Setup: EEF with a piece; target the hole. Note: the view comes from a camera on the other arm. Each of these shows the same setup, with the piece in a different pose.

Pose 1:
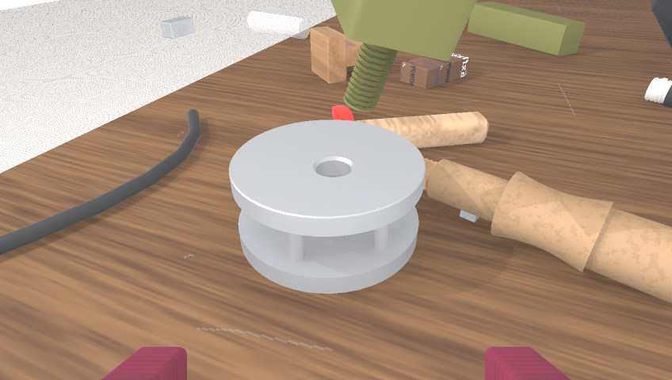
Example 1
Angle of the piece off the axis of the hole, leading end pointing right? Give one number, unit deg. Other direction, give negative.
-17

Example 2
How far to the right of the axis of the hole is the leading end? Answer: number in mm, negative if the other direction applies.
8

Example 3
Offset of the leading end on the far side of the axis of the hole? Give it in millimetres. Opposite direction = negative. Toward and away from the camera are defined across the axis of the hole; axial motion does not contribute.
-2

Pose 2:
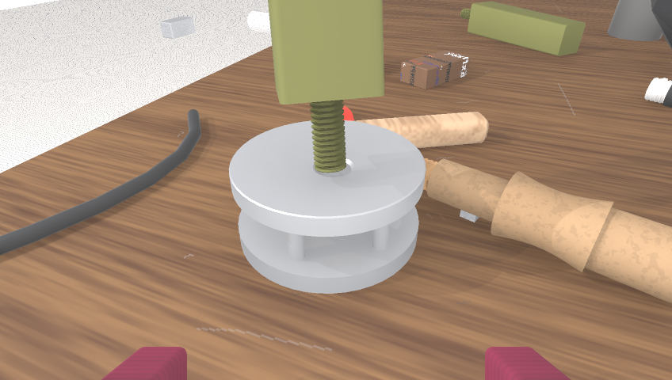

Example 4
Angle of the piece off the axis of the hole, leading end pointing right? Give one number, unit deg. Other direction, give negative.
2

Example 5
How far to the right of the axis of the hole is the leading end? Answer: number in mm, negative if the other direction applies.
-1

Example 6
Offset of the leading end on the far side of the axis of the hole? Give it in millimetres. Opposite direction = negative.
-8

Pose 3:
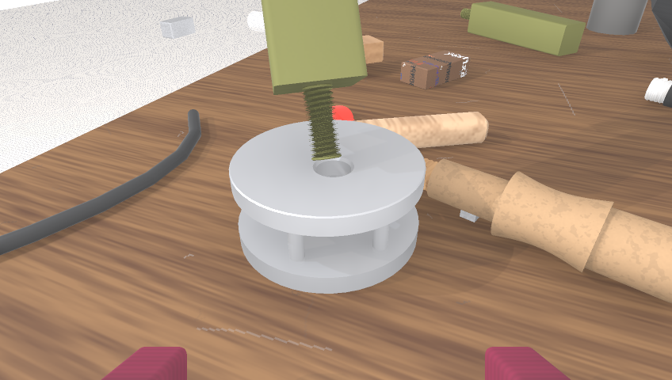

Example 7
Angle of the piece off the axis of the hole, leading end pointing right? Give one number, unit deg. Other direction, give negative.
7

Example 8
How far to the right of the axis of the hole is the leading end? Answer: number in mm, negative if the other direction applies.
-2

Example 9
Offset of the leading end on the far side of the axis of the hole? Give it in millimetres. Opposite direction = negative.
0

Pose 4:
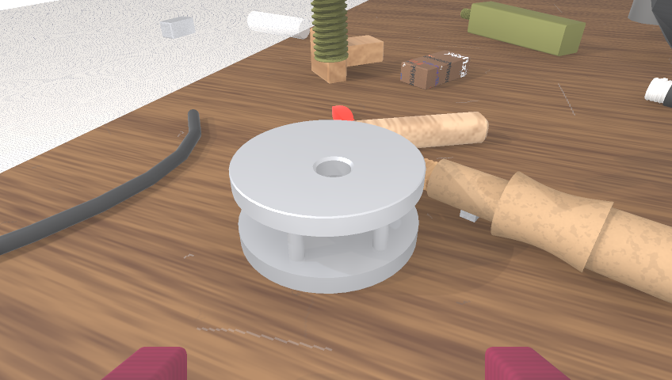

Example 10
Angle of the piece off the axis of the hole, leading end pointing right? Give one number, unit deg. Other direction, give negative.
2

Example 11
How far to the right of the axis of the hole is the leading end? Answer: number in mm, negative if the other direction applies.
0

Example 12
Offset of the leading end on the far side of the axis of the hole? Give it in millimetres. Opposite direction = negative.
2

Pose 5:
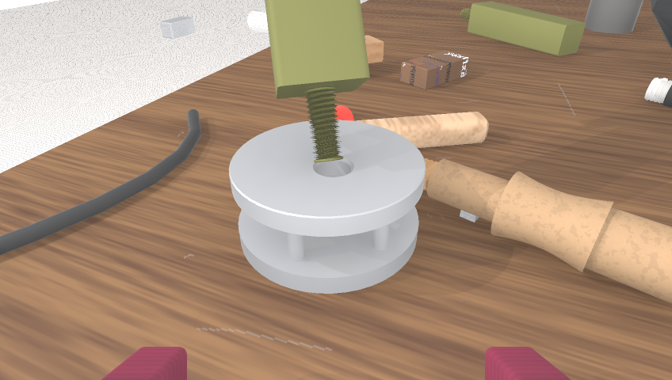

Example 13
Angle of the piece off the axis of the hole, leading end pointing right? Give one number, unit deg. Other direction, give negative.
6

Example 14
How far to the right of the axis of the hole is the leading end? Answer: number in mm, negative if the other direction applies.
-2

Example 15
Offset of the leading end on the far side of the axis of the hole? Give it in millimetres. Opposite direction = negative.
0

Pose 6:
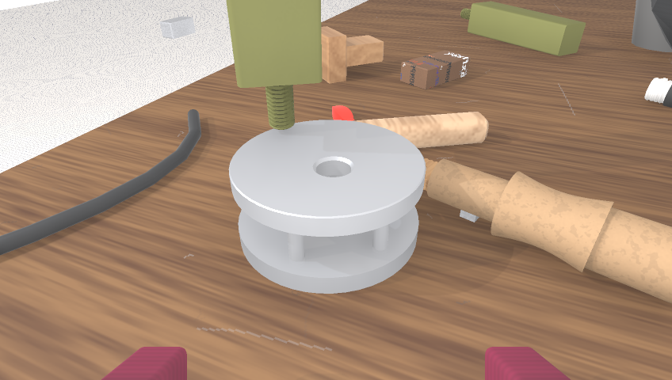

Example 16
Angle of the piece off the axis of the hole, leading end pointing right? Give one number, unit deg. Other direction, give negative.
-1

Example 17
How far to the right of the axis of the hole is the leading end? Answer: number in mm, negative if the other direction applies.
-17

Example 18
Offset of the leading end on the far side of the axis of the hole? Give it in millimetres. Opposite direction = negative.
29

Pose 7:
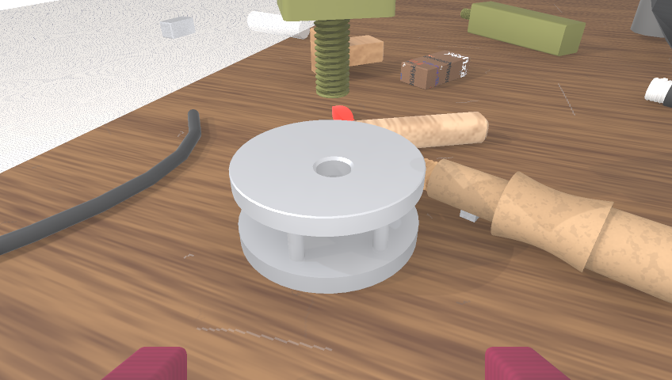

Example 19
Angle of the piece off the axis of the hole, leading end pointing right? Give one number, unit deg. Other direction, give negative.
0

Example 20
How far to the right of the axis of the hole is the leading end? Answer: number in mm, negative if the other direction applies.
0

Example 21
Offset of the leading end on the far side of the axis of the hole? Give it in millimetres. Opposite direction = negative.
0

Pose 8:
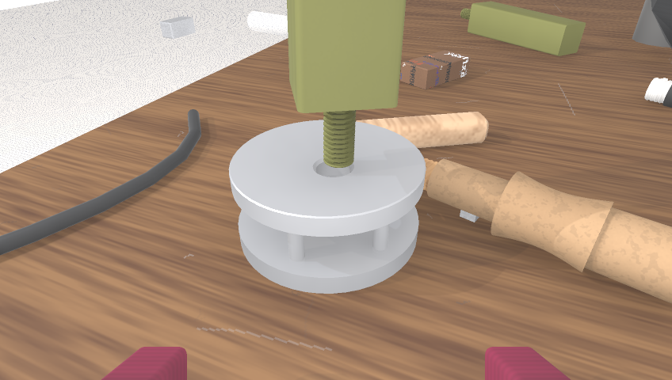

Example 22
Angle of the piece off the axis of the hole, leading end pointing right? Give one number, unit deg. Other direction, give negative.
-1

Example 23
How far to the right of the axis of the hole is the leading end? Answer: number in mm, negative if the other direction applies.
2

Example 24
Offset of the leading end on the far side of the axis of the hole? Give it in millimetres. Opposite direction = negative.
-1
